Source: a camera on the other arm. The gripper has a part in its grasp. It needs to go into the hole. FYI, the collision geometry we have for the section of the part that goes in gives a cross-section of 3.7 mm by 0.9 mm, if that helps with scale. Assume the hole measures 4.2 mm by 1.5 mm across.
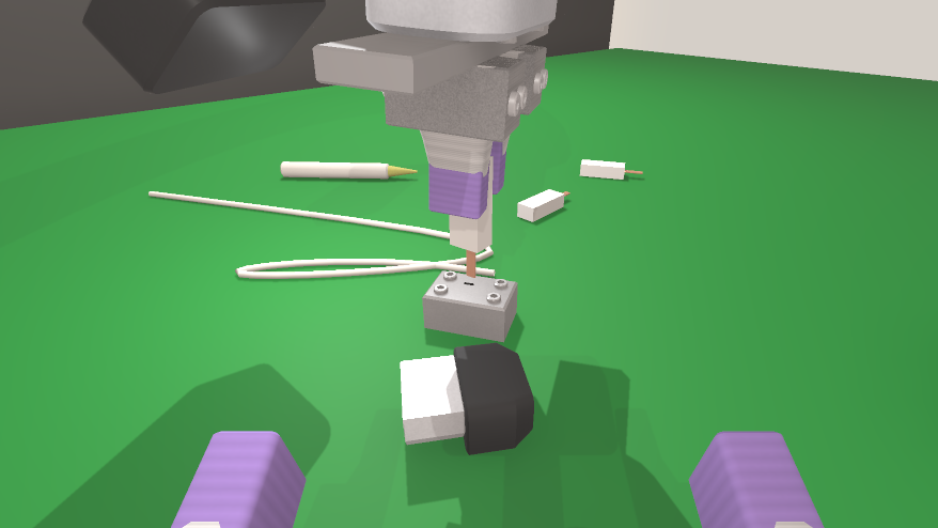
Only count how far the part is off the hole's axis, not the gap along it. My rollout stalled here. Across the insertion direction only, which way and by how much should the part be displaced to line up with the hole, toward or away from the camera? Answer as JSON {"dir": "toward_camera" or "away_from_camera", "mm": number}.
{"dir": "away_from_camera", "mm": 15}
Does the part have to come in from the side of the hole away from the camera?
No
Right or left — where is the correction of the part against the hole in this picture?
Left
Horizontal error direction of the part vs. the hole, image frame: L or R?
R
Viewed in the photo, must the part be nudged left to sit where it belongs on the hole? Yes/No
Yes
